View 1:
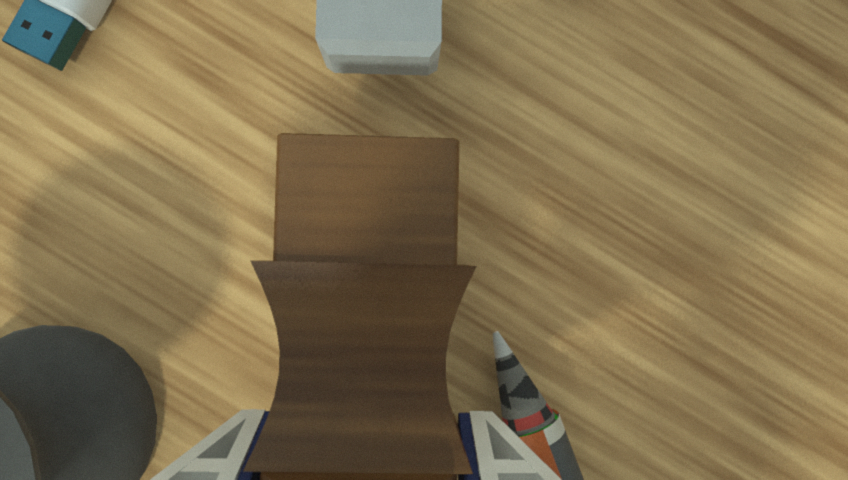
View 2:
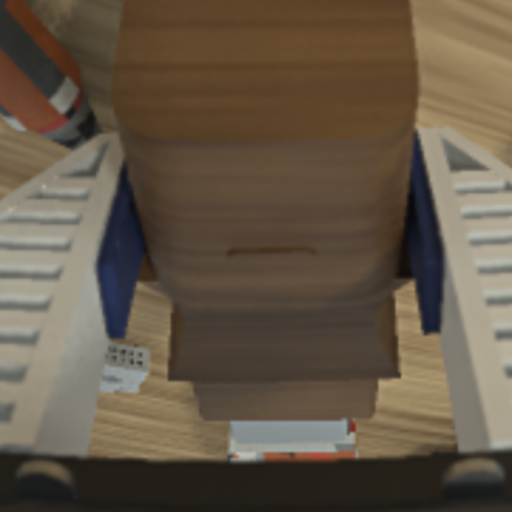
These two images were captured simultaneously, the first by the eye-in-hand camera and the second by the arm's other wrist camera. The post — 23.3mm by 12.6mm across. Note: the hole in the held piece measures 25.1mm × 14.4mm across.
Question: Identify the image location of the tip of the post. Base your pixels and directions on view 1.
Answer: [380, 65]
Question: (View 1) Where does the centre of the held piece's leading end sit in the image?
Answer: [372, 148]
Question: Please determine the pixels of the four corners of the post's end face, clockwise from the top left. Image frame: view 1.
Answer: [327, 54], [429, 57], [428, 75], [334, 73]
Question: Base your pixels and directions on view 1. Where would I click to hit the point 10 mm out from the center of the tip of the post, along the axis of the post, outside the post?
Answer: [379, 114]
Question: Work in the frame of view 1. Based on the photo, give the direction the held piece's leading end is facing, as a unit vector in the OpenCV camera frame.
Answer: [0.02, -1.00, 0.03]
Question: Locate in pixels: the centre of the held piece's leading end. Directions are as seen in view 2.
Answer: [286, 371]
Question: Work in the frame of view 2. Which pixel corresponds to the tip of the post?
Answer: [286, 375]
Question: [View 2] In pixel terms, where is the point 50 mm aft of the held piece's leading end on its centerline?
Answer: [276, 225]
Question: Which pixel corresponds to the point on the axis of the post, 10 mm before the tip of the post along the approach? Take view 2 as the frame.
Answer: [284, 356]
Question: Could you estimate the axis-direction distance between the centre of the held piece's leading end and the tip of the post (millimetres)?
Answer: 18 mm
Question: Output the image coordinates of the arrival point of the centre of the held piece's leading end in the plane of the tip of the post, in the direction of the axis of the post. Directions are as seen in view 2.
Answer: [290, 406]
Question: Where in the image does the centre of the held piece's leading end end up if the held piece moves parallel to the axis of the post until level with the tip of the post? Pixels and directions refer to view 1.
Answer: [374, 49]
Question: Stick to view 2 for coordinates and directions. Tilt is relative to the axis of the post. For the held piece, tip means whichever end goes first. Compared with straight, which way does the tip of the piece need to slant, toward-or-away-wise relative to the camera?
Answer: Away from the camera
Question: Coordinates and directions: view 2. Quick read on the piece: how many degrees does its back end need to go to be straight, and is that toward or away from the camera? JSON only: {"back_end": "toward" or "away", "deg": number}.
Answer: {"back_end": "toward", "deg": 2}
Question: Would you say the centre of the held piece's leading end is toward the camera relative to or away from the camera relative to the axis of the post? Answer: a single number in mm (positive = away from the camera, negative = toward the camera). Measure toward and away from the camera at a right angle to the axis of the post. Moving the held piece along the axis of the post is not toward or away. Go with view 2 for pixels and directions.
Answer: -7
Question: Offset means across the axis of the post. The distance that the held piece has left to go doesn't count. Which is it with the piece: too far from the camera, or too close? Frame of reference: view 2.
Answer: Too close to the camera, 7 mm.
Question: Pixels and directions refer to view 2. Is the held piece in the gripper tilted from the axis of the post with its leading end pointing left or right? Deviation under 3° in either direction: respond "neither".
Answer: neither
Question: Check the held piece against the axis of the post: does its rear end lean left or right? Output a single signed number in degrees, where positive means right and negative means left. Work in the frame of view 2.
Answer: 1
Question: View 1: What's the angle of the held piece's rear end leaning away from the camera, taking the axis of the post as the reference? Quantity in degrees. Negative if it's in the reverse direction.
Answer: 2
